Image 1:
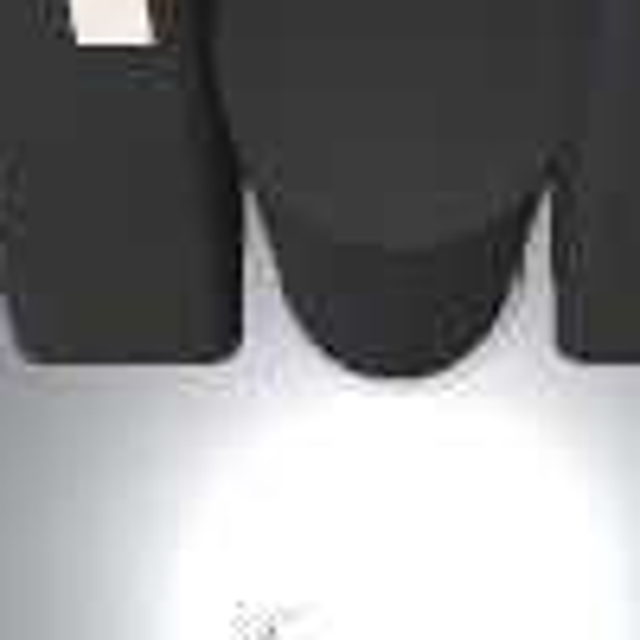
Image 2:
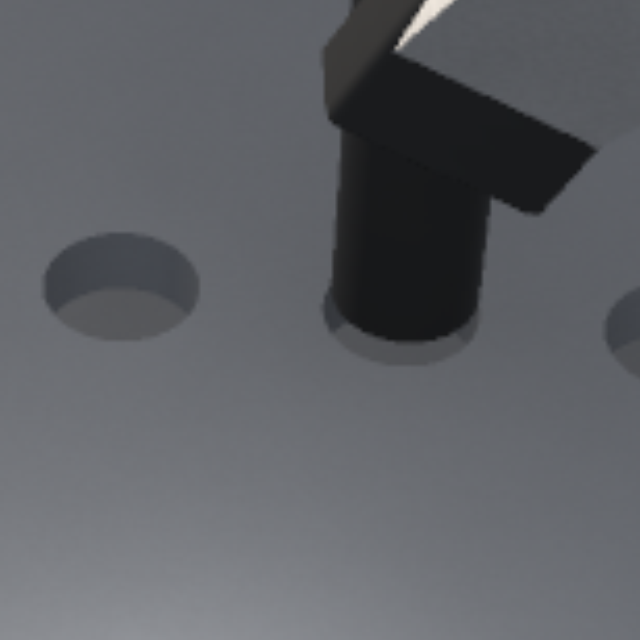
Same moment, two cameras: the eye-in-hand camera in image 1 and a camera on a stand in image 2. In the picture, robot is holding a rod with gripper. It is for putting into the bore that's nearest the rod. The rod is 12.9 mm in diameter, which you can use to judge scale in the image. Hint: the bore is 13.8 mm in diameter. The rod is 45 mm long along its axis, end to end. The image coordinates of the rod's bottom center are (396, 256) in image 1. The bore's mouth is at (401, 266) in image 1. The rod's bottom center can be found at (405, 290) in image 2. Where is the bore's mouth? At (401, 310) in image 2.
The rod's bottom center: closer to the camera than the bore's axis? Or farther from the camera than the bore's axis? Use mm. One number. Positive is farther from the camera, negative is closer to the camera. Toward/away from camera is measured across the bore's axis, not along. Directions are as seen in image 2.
+0.3
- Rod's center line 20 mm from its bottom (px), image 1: (397, 186)
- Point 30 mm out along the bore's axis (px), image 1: (402, 156)
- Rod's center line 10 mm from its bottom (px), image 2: (413, 204)
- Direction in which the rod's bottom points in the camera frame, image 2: [-0.03, 0.65, 0.76]
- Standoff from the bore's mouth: 2.2 mm
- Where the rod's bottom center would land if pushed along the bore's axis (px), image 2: (403, 309)
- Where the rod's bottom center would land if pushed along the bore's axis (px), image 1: (396, 262)
